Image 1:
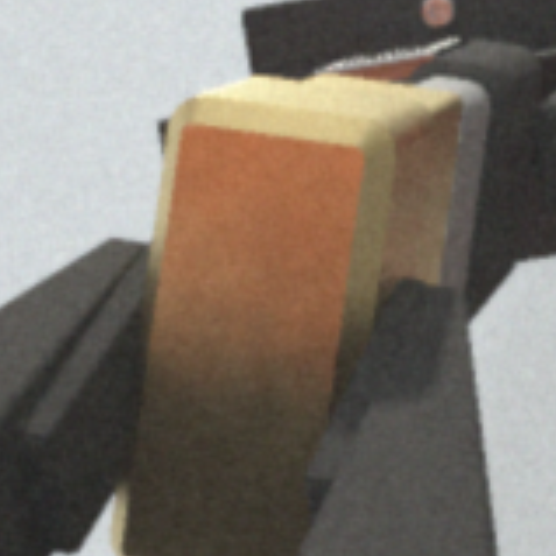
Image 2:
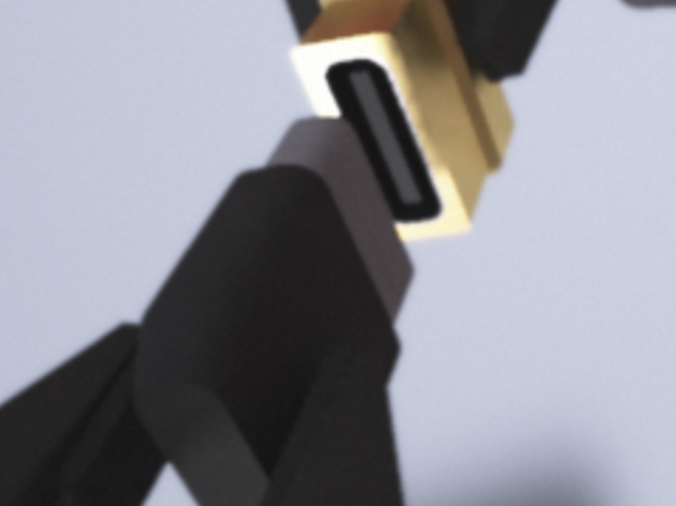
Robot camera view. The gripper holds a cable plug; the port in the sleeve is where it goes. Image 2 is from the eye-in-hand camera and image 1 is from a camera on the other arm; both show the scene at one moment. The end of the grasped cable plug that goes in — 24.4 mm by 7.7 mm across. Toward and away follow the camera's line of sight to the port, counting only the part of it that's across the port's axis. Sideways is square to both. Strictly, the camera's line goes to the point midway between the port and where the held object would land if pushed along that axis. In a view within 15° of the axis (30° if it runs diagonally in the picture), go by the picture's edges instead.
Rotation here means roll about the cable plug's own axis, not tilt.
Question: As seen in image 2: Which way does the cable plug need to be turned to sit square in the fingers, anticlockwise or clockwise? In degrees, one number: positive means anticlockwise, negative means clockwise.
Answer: -18

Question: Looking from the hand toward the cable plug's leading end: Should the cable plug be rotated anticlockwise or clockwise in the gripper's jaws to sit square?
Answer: clockwise

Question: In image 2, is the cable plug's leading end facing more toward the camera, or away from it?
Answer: away
